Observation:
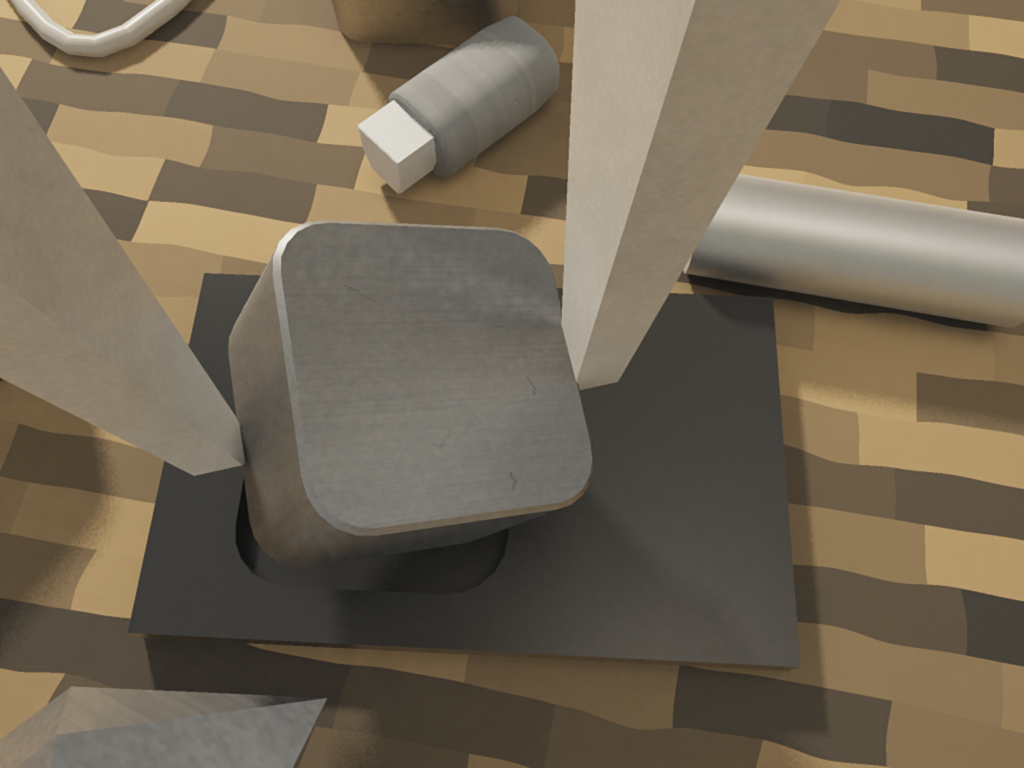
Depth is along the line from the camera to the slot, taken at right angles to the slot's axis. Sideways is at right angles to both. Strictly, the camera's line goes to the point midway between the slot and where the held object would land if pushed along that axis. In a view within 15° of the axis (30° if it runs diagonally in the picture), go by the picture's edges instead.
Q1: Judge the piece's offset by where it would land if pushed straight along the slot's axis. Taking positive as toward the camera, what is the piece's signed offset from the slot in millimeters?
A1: -1.1 mm

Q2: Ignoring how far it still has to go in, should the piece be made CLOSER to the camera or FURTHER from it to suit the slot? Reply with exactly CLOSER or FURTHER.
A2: CLOSER

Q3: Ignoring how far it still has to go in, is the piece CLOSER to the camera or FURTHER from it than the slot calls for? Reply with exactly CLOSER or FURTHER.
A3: FURTHER

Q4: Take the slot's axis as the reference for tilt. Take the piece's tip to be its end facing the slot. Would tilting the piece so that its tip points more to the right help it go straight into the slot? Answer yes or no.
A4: yes

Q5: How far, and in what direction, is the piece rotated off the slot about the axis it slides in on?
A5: 16 degrees counterclockwise

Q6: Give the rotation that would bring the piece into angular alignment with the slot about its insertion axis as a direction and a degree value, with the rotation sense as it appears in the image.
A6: clockwise 16 deg

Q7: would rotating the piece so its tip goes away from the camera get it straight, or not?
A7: no

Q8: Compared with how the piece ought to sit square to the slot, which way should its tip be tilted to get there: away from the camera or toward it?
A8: Toward it
